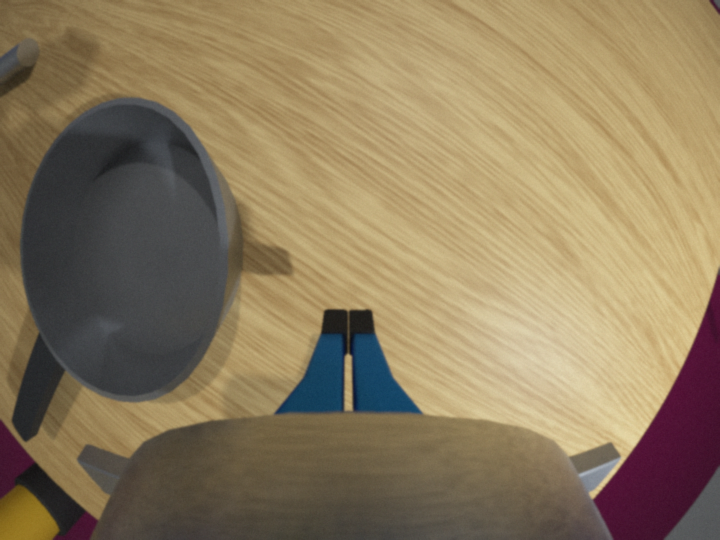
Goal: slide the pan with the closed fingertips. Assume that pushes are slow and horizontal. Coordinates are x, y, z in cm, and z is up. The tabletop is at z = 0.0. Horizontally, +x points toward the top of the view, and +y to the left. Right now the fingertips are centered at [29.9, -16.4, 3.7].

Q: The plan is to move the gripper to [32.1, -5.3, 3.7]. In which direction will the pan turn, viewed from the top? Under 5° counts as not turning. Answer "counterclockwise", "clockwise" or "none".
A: none

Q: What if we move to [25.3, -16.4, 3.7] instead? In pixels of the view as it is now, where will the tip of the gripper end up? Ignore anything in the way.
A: [349, 426]

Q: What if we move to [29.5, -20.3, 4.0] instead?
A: [452, 330]

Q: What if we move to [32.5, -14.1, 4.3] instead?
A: [281, 251]

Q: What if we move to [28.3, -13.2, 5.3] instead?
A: [256, 376]
